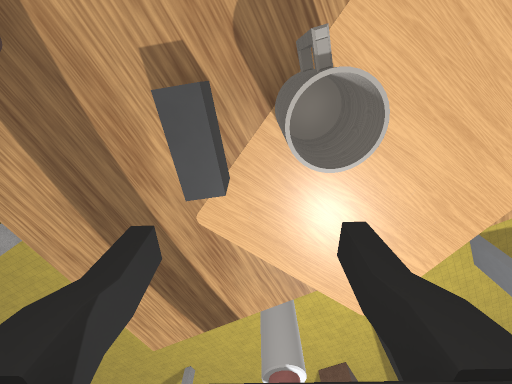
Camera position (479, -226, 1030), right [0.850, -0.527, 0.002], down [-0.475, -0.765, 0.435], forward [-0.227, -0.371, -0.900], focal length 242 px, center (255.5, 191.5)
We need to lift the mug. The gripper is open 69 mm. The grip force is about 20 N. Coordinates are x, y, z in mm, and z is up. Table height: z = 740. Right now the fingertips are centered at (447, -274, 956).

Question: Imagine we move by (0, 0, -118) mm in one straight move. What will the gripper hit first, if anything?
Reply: The mug

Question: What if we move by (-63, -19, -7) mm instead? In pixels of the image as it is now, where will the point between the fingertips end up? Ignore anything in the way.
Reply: (161, 314)

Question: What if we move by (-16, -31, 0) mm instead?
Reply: (255, 304)

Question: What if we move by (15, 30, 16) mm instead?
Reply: (236, 176)

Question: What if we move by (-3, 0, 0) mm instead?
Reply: (242, 244)

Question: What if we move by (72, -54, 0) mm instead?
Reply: (475, 256)

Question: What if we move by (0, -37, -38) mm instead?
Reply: (284, 244)

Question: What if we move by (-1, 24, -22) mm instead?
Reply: (216, 172)

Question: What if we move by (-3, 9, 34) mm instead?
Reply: (217, 309)
